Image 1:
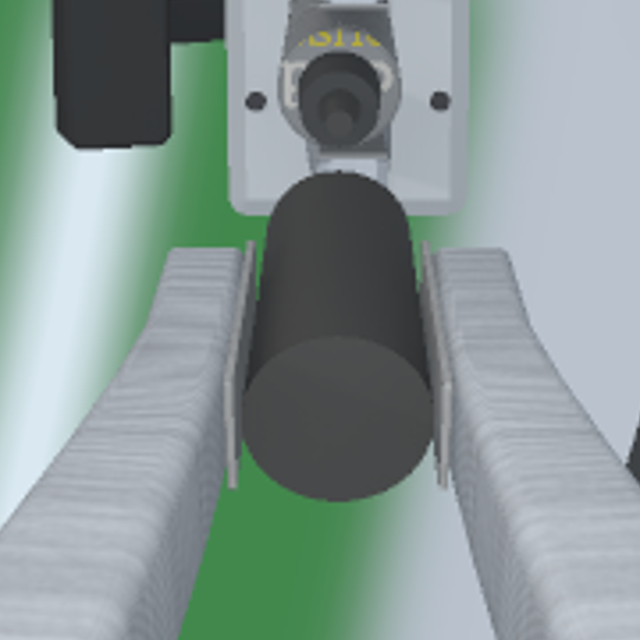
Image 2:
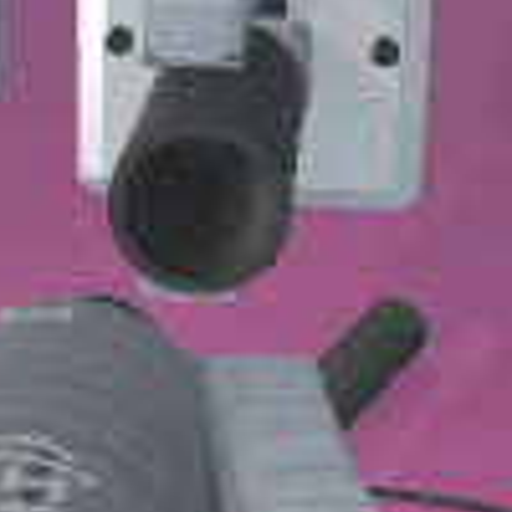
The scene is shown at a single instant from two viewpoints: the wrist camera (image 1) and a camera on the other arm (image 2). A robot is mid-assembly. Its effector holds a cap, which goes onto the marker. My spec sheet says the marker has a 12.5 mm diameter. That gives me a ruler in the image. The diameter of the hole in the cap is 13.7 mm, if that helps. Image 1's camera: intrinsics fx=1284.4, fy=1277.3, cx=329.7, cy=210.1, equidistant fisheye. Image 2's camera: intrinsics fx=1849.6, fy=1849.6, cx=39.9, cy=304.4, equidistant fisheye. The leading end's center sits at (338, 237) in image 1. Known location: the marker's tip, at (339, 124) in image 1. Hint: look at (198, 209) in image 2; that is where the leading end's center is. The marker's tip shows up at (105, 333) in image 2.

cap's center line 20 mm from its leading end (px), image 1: (338, 311)
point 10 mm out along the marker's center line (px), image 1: (339, 146)
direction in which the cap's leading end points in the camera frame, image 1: [0.01, -0.36, 0.93]
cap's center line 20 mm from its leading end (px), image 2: (215, 147)
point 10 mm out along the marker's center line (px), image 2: (121, 286)
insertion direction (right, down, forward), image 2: [-0.16, 0.36, -0.92]
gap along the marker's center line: 30.3 mm
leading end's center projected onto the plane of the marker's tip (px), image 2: (163, 335)
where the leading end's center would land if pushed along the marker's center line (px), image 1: (338, 154)
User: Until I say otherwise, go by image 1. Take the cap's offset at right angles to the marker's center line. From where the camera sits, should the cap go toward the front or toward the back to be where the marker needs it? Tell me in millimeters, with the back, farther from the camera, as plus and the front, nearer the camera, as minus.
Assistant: -4.4 mm
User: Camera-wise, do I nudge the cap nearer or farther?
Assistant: nearer
